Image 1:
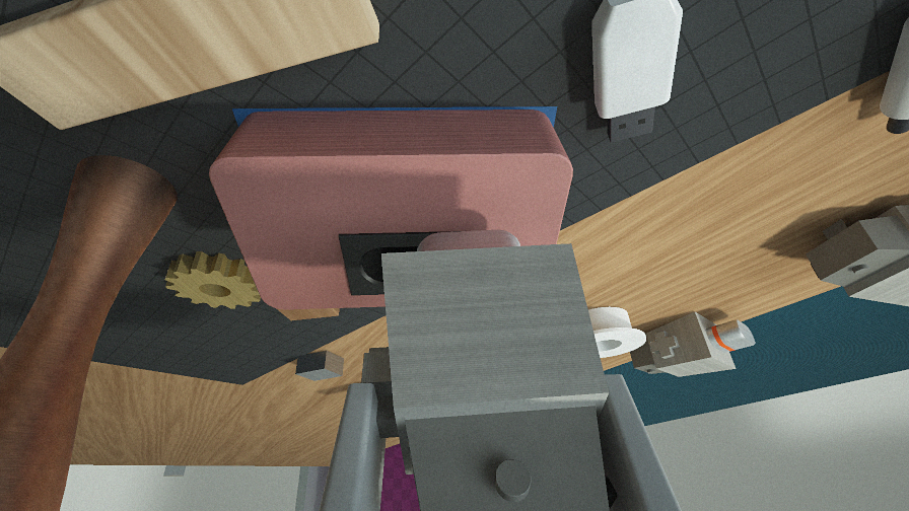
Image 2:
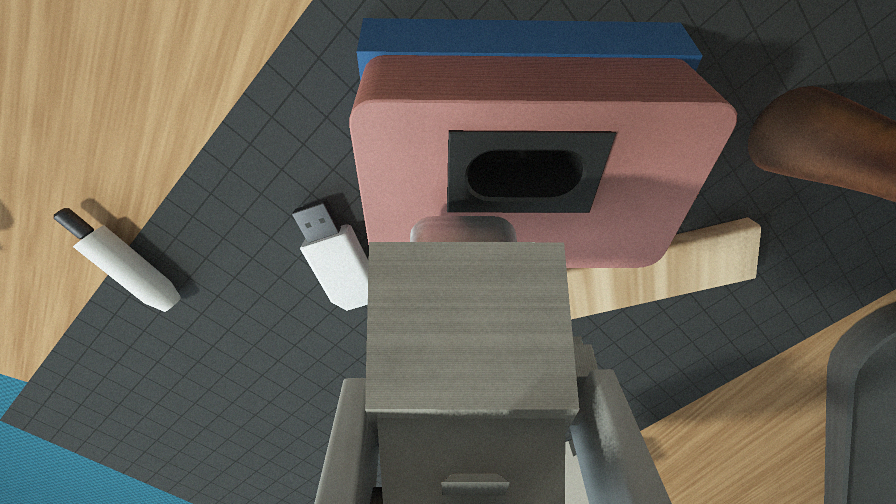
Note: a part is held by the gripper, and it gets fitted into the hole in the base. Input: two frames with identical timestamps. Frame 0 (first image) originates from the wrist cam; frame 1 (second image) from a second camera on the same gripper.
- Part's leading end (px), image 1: [468, 248]
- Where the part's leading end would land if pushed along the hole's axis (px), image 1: [466, 232]
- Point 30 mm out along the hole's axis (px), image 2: [547, 263]
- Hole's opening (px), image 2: [525, 176]
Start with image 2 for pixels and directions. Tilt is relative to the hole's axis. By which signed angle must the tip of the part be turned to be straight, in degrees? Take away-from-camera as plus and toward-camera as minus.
+2°
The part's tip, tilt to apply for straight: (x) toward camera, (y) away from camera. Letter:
y
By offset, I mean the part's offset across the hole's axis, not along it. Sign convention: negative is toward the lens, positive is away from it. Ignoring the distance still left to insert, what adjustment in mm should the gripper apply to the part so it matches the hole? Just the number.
-9
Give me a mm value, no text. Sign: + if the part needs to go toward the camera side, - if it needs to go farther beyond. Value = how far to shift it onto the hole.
9
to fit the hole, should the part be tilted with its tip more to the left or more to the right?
left
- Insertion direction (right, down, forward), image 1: [-0.05, -0.67, 0.74]
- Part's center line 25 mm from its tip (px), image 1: [479, 320]
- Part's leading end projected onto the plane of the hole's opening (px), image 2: [461, 215]
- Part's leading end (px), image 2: [462, 232]
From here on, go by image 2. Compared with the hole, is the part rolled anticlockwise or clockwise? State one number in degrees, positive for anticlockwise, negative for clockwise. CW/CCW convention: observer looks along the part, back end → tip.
1
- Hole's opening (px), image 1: [412, 266]
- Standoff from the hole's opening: 7 mm
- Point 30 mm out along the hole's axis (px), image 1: [409, 351]
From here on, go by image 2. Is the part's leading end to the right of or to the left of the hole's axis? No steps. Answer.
Left
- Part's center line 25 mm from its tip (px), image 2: [465, 311]
